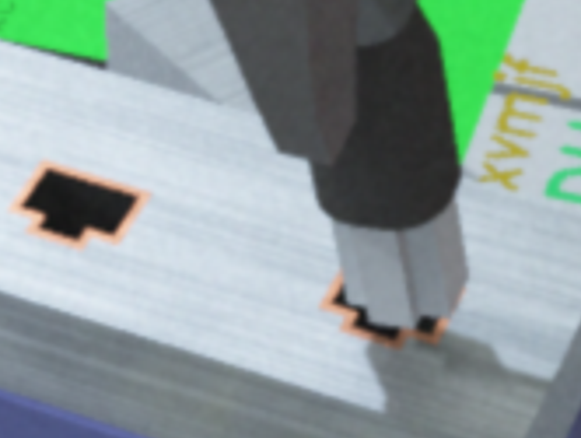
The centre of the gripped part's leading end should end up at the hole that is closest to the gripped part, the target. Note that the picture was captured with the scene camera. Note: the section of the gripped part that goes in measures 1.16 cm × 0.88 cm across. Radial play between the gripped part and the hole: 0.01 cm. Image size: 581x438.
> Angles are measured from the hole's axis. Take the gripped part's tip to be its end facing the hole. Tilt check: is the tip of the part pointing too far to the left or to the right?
right
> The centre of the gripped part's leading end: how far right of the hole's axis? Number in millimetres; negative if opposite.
1.8
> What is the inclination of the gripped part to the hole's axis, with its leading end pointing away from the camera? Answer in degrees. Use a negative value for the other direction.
-3.9
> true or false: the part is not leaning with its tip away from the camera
true
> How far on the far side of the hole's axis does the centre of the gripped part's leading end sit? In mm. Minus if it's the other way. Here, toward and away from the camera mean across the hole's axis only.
-3.8
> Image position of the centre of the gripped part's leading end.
[409, 291]
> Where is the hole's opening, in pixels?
[392, 298]
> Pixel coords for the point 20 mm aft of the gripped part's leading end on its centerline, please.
[382, 151]
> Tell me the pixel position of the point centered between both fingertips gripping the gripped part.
[352, 77]
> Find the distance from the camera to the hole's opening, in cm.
30.2 cm
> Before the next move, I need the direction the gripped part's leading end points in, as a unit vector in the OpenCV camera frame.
[0.14, 0.73, 0.67]
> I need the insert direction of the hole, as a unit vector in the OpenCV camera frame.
[-0.01, 0.68, 0.73]
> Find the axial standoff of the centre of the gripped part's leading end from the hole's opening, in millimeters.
5.3
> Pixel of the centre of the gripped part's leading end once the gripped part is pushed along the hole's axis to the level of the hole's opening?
[408, 324]
